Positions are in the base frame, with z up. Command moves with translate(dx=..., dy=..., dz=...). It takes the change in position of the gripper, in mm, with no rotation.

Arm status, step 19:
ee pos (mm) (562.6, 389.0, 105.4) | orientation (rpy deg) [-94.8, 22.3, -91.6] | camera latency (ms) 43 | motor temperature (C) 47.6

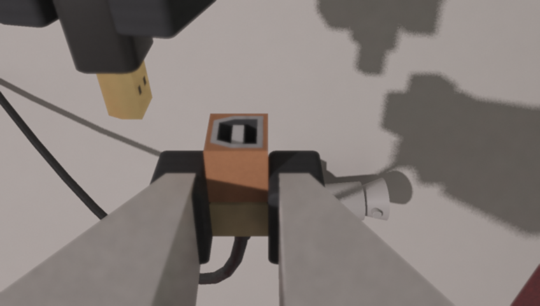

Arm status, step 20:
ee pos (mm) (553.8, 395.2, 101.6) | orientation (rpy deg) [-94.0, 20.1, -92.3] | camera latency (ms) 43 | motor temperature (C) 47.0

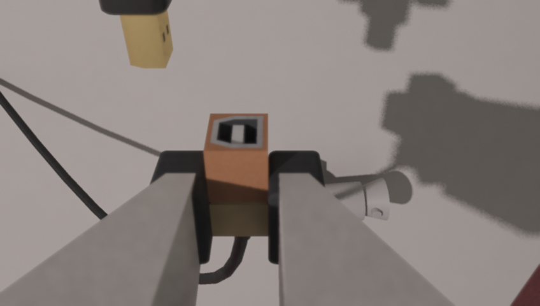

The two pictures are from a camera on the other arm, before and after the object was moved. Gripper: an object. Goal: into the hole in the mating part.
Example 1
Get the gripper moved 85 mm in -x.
translate(dx=-85.0, dy=0.0, dz=0.0)
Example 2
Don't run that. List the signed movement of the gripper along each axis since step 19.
(-8.8, 6.2, -3.8)
